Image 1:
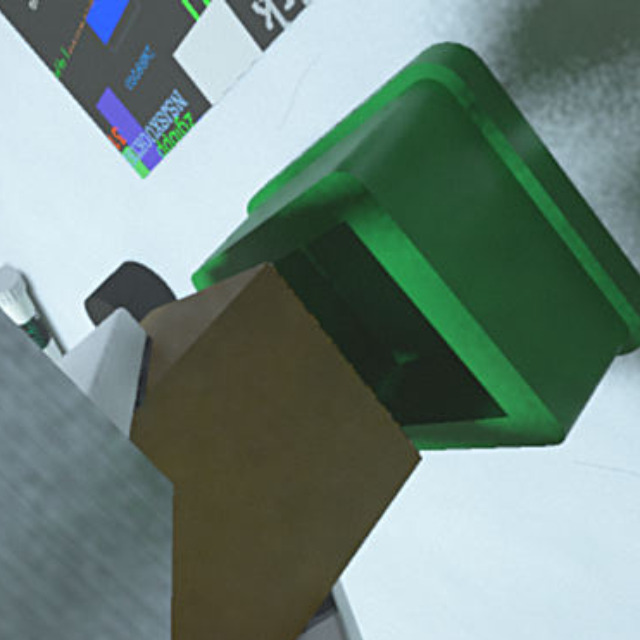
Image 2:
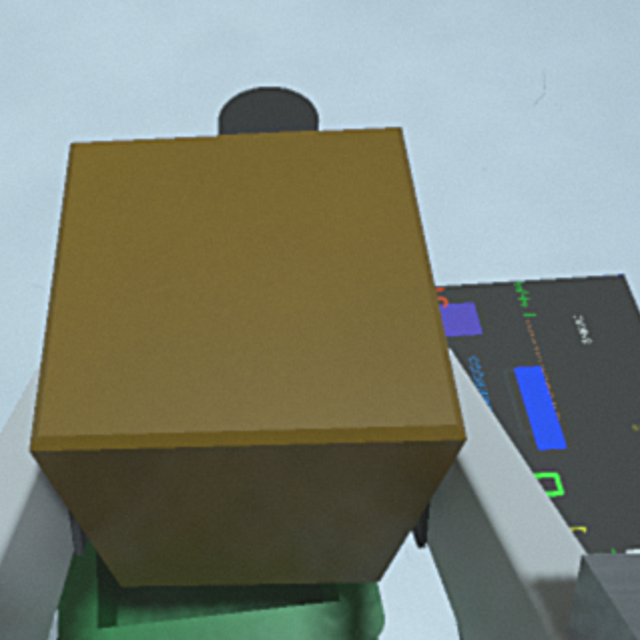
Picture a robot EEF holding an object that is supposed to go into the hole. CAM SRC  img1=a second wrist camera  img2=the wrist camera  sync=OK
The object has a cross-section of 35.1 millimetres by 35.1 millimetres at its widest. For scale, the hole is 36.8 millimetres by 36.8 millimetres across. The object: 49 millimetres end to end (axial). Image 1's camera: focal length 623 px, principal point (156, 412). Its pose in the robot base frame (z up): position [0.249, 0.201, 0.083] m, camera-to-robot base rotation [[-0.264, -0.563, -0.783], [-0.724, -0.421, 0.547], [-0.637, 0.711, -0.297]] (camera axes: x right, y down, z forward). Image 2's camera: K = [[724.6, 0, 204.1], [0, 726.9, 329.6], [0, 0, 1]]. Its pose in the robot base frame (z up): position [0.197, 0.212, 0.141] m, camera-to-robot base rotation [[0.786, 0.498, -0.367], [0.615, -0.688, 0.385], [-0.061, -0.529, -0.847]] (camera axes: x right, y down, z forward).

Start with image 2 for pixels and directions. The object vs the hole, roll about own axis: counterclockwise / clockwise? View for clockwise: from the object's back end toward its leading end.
Clockwise
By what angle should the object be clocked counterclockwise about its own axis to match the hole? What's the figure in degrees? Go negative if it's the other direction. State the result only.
+5
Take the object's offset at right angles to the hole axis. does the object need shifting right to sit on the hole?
no
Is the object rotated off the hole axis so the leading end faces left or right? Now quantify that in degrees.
0 deg
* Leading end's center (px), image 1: (275, 371)
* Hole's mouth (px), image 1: (346, 347)
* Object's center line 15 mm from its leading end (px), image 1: (216, 441)
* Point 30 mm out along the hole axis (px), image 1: (235, 484)
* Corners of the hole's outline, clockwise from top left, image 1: (221, 294), (345, 220), (510, 417), (346, 431)
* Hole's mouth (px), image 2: (206, 497)
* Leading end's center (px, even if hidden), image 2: (245, 464)
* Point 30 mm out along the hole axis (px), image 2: (193, 419)
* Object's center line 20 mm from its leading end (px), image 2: (243, 404)
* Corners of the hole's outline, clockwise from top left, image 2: (94, 408), (299, 385), (340, 601), (97, 628)
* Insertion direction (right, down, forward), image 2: [0.06, 0.53, 0.85]
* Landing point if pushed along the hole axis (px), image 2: (246, 492)
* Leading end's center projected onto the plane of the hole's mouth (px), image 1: (320, 318)
